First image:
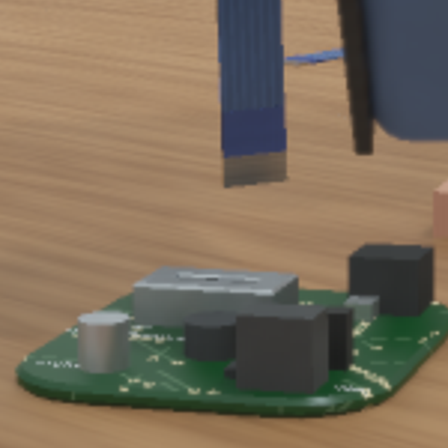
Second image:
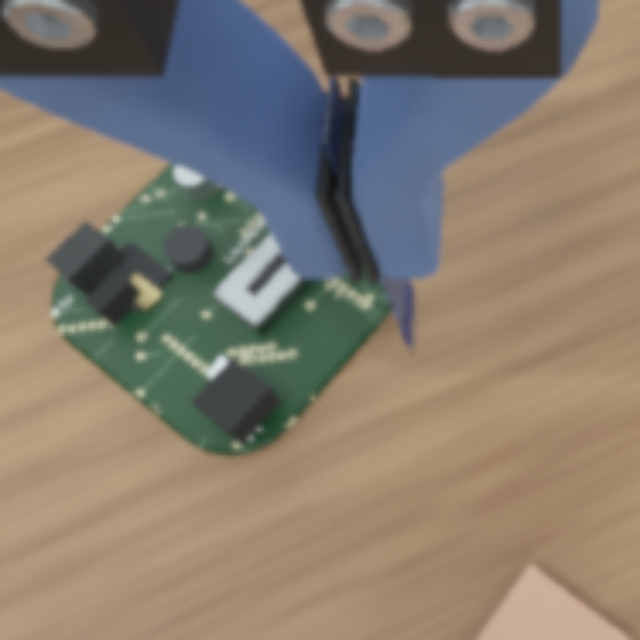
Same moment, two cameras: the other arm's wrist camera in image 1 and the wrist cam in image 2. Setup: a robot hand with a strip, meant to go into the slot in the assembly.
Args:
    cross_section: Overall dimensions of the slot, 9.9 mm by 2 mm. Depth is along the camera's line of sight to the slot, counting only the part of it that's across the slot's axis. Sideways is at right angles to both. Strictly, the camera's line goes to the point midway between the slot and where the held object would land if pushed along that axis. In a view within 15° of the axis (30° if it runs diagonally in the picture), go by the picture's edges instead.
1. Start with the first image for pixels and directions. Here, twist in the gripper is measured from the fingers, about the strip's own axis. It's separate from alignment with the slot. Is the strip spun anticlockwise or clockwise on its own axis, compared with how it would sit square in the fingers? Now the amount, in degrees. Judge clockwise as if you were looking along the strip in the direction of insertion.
anticlockwise, 1 deg

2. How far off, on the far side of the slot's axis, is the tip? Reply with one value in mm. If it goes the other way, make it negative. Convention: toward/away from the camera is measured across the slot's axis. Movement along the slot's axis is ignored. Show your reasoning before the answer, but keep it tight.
The first image: tip at [255, 184], slot at [215, 277]
The second image: tip at [415, 330], slot at [272, 268]
Let g be the gap along the axis, d the offset away from the first image's camera, and s the offset to the right in the first image
s ≈ 5.1 mm
In the first image it looks 12.0 mm out along the axis: 0.97 g + 0.23 d = 12.0
In the second image it looks -18.0 mm out along the axis: 0.48 g - 0.68 d - 0.55 s = -18.0
Solving: g = 6.1 mm, d = 26.6 mm
=> 26.6

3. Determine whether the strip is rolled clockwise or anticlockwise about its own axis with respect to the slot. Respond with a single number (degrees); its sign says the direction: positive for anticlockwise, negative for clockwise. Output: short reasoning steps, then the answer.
Across its tip, its midline runs from [223, 187] to [286, 180]
Matched to the slot, that would run from [224, 182] to [287, 185]
So it's rolled about 37° anticlockwise
=> 37

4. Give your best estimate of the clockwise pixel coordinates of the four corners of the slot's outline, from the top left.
[173, 277], [179, 273], [258, 278], [253, 282]

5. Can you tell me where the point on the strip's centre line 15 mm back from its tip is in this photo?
[251, 70]

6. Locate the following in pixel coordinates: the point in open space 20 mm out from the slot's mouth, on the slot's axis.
[213, 111]

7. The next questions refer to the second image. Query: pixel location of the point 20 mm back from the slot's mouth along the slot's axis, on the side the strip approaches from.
[237, 208]

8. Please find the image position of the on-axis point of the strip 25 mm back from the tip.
[384, 252]

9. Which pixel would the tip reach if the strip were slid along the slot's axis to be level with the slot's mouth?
[420, 345]

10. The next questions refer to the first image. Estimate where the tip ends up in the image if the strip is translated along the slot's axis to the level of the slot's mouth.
[256, 229]

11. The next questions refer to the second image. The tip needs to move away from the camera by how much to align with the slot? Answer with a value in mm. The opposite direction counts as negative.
22.6

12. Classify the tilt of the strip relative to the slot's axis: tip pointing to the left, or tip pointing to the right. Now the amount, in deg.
right, 1 deg
